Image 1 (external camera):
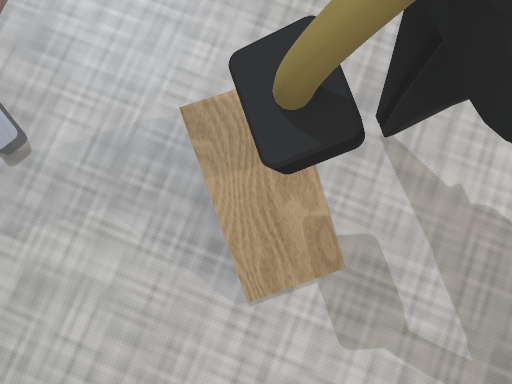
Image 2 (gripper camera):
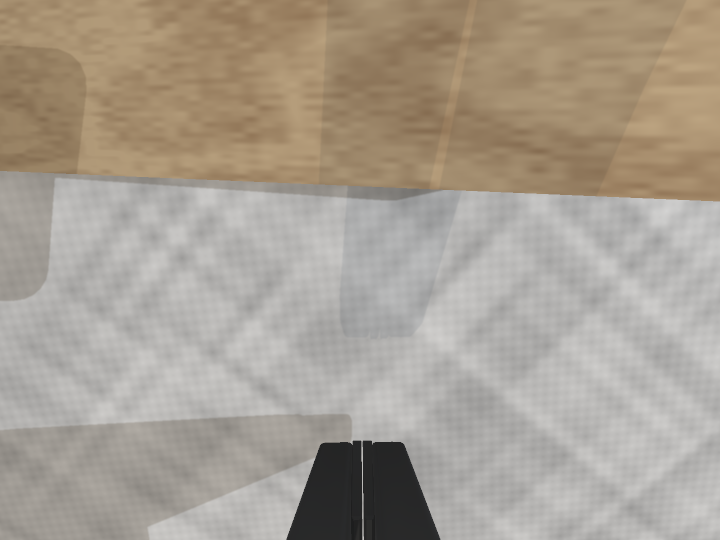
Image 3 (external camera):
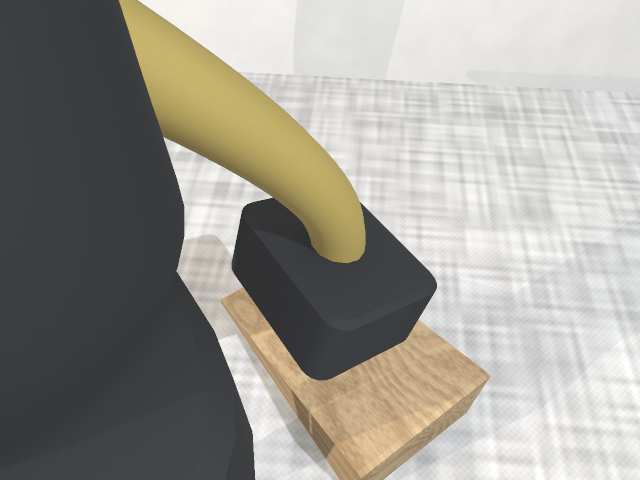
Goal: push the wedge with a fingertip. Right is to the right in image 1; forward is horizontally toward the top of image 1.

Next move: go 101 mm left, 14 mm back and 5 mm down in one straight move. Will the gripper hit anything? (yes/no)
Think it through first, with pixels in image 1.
Path of the gripper's tip: (384, 125) to (211, 150)
Height above the table: 10 mm to 5 mm
After 45 mm, a finger hits the wedge at (297, 111).
Answer: yes
